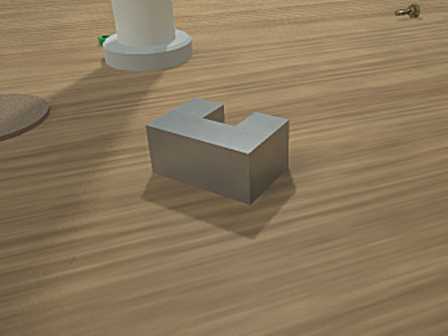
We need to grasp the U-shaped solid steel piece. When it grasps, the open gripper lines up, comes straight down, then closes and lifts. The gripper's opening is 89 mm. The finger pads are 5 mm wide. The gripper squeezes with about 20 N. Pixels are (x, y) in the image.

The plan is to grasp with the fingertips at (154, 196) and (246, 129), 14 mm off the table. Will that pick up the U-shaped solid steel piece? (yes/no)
yes
